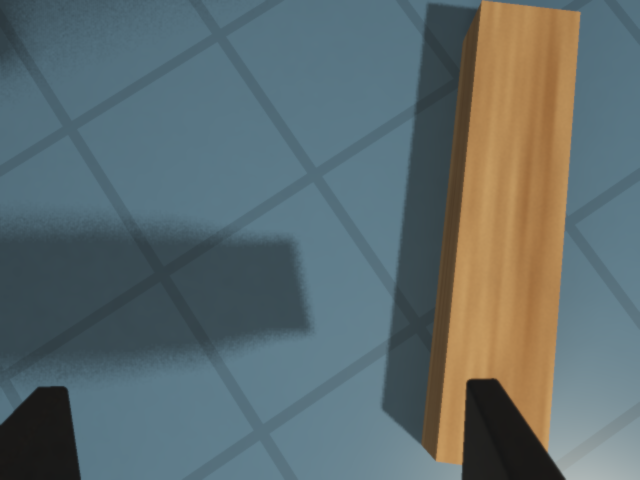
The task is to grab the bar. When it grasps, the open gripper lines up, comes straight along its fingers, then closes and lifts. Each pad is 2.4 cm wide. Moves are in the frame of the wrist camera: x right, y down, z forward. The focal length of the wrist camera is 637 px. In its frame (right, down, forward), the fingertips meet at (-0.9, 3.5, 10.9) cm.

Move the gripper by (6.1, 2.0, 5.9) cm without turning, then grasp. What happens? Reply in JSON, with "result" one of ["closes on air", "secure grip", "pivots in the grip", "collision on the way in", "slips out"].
{"result": "secure grip"}
